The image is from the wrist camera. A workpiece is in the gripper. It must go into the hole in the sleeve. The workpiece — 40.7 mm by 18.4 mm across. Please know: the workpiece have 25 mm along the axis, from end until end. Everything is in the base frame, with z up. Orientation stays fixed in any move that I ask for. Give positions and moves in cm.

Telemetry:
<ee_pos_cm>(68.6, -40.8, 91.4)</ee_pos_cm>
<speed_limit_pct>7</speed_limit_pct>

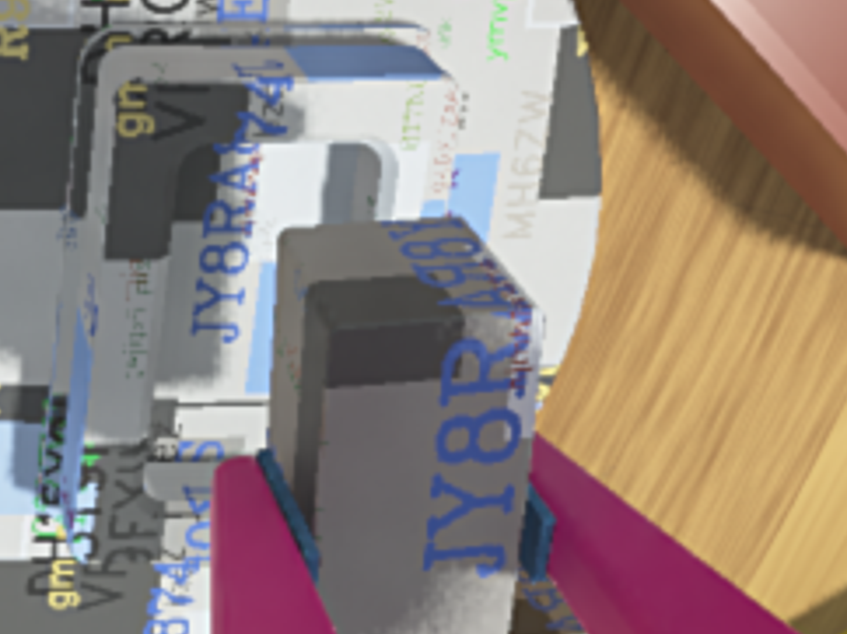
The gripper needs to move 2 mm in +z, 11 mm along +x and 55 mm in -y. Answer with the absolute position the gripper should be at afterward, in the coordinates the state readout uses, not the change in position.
(69.7, -46.3, 91.6)
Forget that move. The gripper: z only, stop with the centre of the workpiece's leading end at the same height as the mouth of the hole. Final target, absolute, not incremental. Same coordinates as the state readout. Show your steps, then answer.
Now at (68.6, -40.8, 91.4)
Move by (0.0, 0.0, -2.5)
x: 68.6 + 0.0 = 68.6
y: -40.8 + 0.0 = -40.8
z: 91.4 - 2.5 = 88.9
Answer: (68.6, -40.8, 88.9)
